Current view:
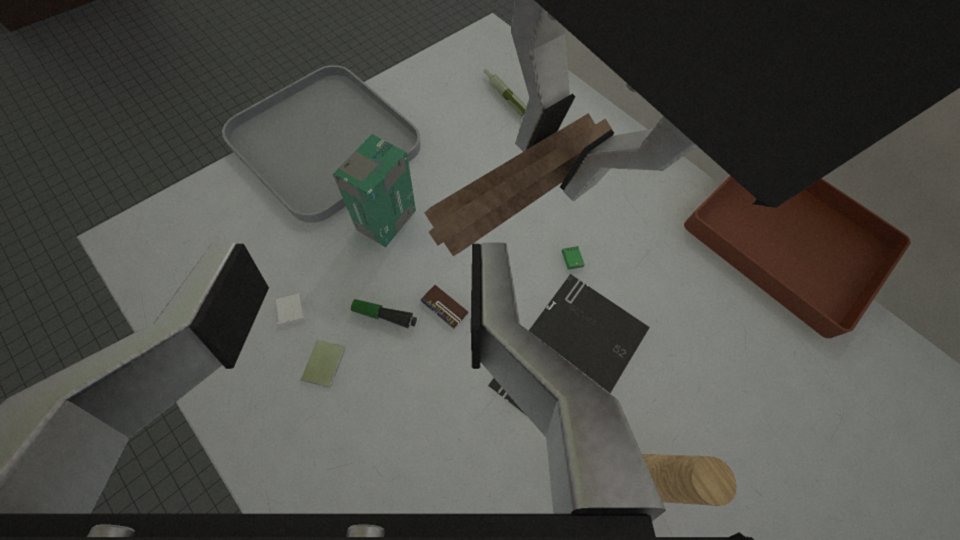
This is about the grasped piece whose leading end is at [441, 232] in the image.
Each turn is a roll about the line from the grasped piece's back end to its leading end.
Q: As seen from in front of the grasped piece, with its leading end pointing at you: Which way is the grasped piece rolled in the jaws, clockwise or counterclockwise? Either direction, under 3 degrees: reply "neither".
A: clockwise

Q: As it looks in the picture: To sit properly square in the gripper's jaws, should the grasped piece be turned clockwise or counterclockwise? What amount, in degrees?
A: counterclockwise, 19 degrees
